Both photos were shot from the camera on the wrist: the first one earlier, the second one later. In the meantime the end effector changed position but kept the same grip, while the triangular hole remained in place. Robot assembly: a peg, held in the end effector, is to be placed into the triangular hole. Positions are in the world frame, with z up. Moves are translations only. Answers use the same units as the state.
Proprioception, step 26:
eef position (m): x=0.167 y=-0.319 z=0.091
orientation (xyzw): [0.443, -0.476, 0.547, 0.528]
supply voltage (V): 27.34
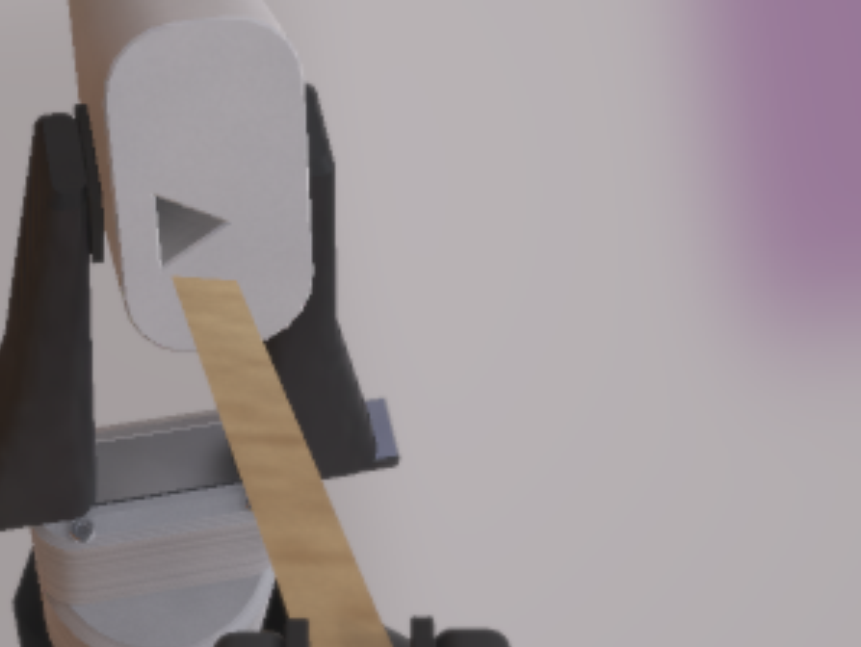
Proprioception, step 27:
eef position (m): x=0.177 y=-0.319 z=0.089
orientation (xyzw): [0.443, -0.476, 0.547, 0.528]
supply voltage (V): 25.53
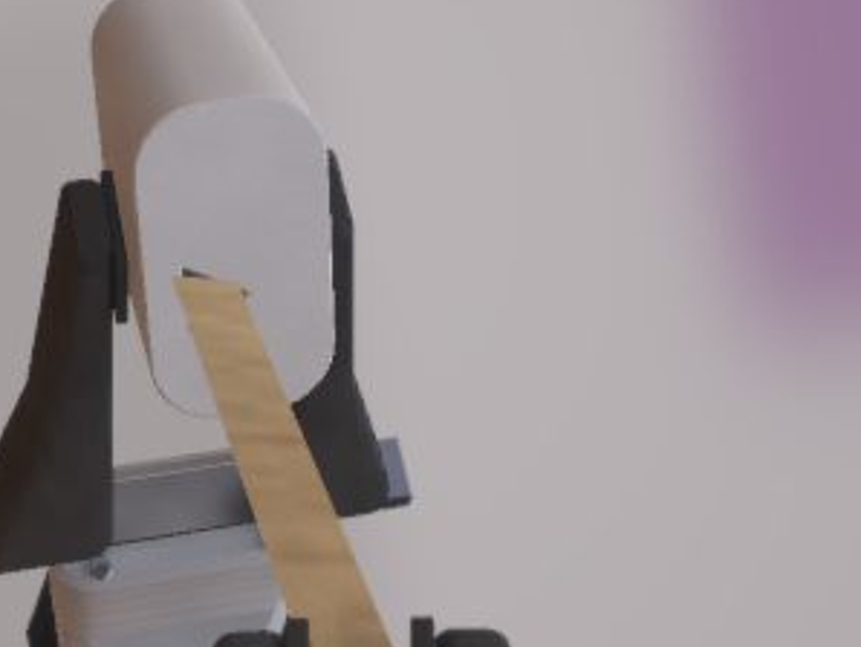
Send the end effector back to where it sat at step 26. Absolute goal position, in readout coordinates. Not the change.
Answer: x=0.167 y=-0.319 z=0.091
